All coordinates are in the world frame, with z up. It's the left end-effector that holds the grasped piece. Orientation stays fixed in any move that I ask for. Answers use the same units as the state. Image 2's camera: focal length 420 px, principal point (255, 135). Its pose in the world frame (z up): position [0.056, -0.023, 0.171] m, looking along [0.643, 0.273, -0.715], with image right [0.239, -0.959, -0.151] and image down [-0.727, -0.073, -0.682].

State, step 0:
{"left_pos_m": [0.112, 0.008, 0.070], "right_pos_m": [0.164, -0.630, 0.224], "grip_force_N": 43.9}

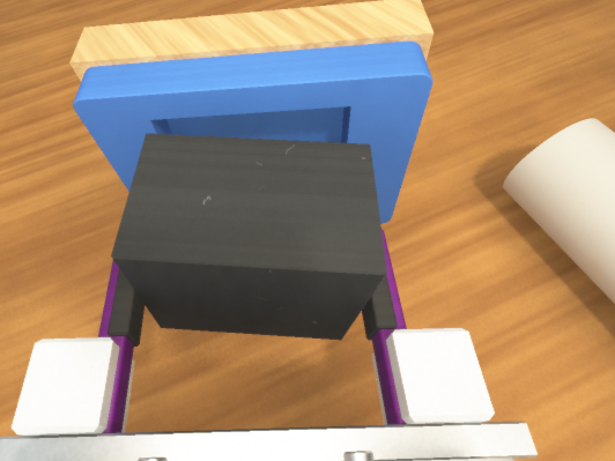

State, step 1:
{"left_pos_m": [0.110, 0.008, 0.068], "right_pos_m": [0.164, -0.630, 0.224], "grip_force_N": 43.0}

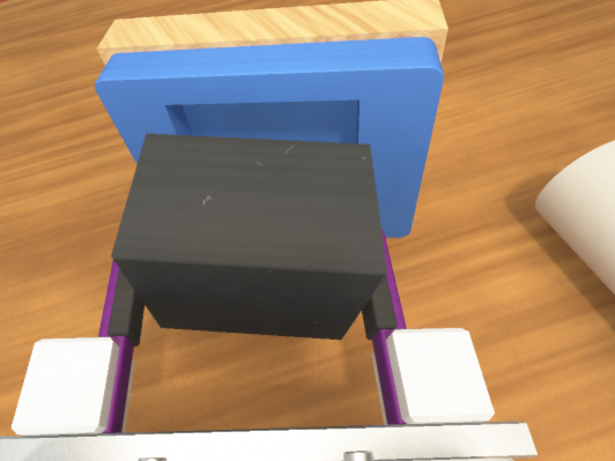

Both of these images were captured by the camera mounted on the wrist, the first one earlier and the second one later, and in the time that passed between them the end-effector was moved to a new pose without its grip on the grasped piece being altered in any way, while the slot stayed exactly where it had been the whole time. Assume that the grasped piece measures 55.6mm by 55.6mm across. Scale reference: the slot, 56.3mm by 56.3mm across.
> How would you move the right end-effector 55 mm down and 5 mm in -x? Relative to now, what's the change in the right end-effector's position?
[-0.005, 0.000, -0.055]
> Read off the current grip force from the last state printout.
43.0 N
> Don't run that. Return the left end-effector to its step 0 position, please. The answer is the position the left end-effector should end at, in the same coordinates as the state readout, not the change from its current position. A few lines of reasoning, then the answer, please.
Now at [0.110, 0.008, 0.068]
Move by [0.002, 0.000, 0.002]
x: 0.110 + 0.002 = 0.112
y: 0.008 + 0.000 = 0.008
z: 0.068 + 0.002 = 0.070
Final answer: [0.112, 0.008, 0.070]
